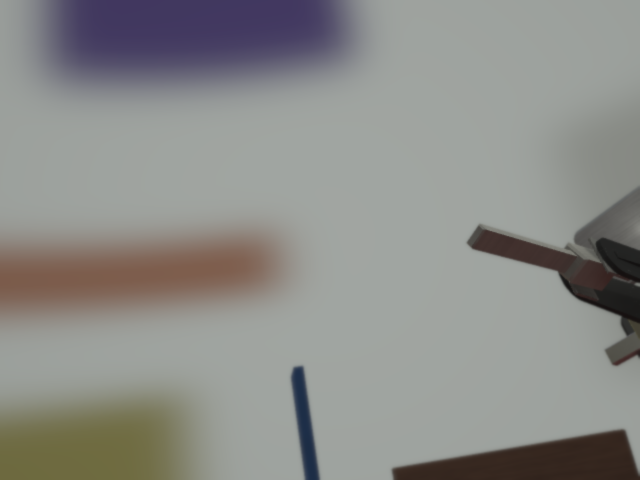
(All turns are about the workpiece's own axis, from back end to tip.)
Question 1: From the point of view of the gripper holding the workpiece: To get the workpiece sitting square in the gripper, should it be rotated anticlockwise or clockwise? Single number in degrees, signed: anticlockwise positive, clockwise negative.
18.1
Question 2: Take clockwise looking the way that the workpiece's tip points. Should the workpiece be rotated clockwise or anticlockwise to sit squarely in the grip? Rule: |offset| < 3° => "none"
anticlockwise
